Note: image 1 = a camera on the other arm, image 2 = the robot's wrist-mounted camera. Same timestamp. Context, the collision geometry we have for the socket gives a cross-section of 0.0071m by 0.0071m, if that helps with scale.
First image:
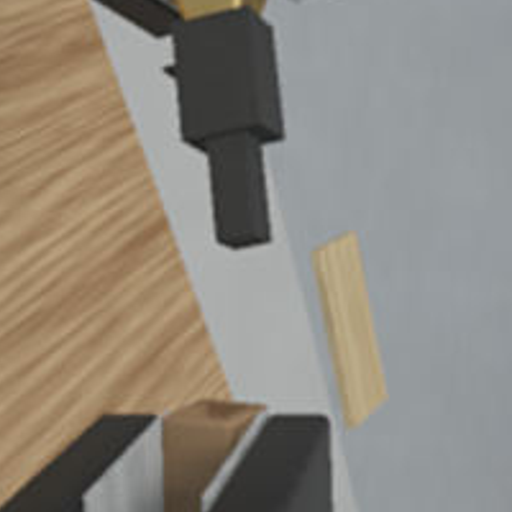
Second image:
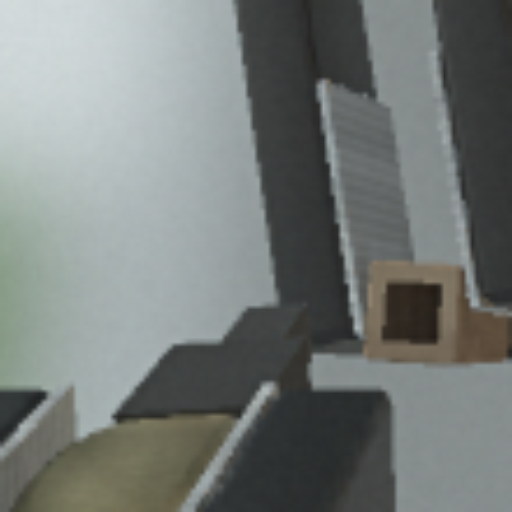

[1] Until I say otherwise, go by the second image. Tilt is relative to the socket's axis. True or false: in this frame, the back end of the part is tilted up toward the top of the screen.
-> False
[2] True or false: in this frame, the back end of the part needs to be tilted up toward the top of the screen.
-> True
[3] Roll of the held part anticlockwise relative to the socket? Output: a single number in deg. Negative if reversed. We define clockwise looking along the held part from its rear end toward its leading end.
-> 5
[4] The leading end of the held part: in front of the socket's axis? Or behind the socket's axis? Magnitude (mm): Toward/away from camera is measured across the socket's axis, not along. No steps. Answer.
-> 4.0 mm behind
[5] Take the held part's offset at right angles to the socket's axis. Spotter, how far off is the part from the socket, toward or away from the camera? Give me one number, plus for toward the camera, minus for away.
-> -4.0 mm
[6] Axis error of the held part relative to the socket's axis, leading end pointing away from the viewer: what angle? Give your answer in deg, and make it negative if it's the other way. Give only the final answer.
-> 14
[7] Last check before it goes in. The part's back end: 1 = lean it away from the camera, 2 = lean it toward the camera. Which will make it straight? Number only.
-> 1
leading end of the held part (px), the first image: [244, 243]
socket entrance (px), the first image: [215, 410]
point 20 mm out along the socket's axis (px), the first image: [213, 279]
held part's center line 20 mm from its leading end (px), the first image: [232, 117]
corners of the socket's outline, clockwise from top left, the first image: [181, 414], [207, 402], [249, 406], [224, 419]
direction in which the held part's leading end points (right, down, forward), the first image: [0.15, 0.96, -0.23]
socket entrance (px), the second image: [412, 312]
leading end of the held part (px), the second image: [280, 332]
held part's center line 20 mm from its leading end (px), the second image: [235, 398]
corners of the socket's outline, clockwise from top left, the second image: [386, 280], [442, 283], [438, 345], [381, 341]
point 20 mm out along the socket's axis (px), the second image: [338, 313]
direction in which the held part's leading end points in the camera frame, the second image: [-0.02, -0.19, 0.98]
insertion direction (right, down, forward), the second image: [0.23, 0.11, 0.97]
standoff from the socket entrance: 25.3 mm
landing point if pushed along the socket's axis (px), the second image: [380, 330]
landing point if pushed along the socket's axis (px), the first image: [246, 408]
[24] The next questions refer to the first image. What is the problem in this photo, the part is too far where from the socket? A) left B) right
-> B
